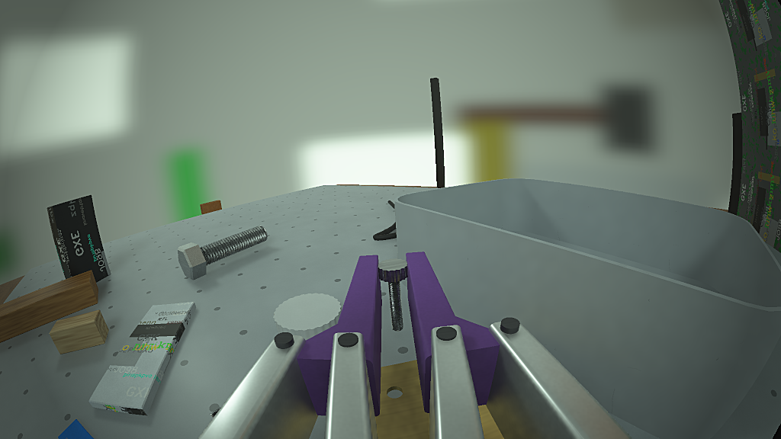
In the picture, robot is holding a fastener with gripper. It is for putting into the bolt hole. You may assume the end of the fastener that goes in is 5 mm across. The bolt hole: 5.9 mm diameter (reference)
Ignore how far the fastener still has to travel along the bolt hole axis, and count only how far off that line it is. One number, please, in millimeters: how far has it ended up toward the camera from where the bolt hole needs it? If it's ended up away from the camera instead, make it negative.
-31.0 mm
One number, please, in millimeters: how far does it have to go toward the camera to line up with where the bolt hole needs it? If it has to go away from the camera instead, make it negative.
+31.0 mm
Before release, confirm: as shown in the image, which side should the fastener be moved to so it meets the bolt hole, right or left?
Left
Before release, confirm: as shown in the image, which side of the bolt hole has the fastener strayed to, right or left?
Right
